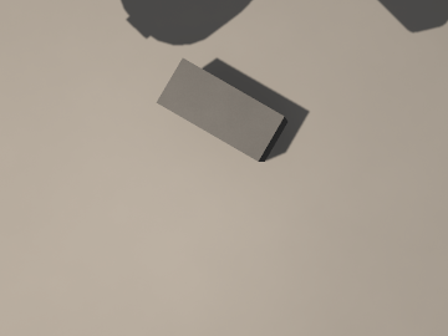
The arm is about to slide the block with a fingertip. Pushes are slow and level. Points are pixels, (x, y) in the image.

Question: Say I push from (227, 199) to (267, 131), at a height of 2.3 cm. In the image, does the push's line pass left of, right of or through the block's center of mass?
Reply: Right of it

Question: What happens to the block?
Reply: It slides, and turns counterclockwise by about 35° (seen from above).
